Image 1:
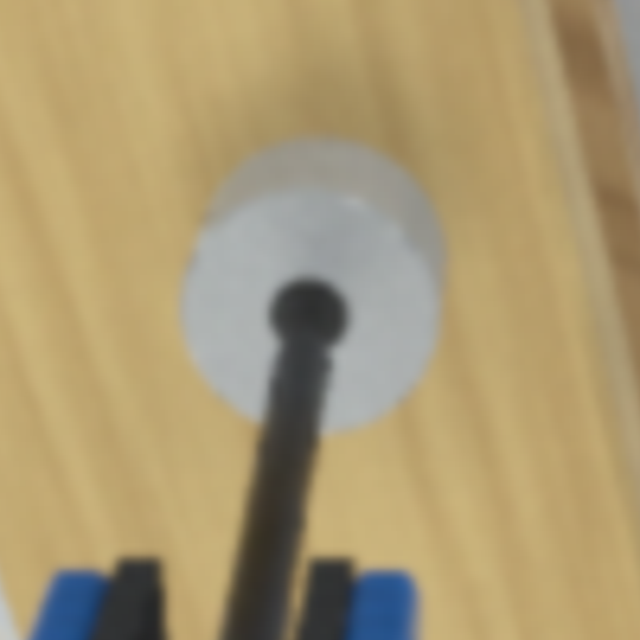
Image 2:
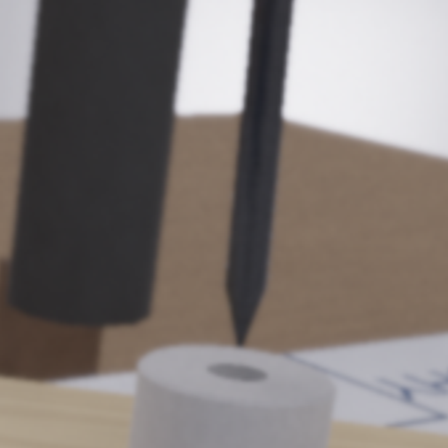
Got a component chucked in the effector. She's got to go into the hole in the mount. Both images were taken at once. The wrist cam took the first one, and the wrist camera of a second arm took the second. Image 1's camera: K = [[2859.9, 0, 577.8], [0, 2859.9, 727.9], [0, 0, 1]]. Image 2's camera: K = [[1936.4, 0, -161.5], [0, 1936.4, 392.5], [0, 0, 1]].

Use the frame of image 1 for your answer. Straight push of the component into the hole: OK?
Yes. It's lined up and straight, so slide it straight in.
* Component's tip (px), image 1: (309, 329)
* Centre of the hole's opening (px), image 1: (309, 316)
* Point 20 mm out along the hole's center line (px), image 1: (283, 424)
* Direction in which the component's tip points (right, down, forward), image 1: [-0.01, -0.51, 0.86]
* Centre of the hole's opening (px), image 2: (237, 372)
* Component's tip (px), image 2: (239, 347)
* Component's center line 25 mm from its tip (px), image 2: (266, 74)
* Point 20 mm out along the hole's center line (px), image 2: (267, 158)
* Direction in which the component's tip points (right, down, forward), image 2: [-0.03, 0.96, 0.29]
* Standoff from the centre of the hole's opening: 2.4 mm
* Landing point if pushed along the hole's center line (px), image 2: (236, 372)
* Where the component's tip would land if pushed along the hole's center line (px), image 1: (312, 316)

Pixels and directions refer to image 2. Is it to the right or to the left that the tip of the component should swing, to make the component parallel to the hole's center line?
Left

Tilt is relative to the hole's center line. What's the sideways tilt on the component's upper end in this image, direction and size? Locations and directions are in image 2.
Left, 2.3°
